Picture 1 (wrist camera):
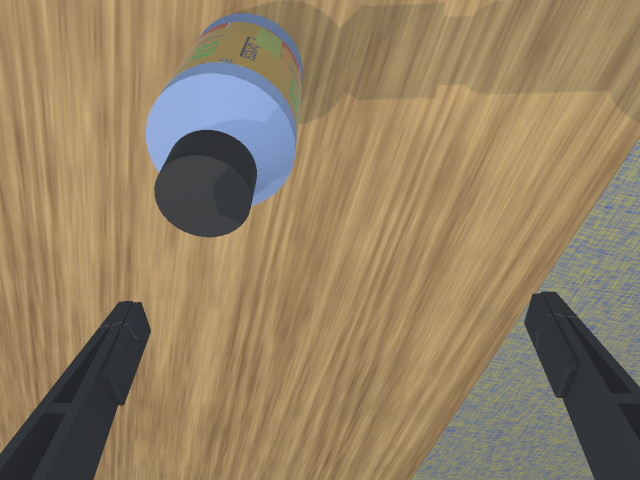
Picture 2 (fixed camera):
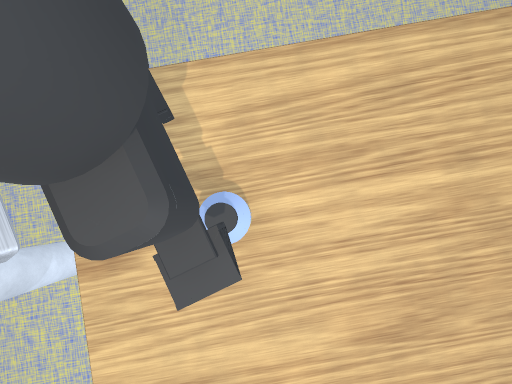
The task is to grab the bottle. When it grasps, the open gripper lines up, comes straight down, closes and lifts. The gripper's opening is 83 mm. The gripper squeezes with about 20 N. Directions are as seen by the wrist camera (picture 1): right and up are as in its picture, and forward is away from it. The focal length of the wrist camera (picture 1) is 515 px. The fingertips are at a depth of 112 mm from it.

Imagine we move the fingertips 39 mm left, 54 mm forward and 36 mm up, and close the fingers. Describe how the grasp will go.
It's held firmly, and lifts cleanly.

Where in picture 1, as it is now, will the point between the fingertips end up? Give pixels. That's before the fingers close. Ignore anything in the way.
(210, 176)

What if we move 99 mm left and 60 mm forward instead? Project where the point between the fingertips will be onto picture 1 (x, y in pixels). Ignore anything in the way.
(34, 286)

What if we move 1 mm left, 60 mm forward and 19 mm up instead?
(326, 229)

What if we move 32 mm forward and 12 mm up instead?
(331, 252)

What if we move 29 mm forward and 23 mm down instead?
(332, 378)
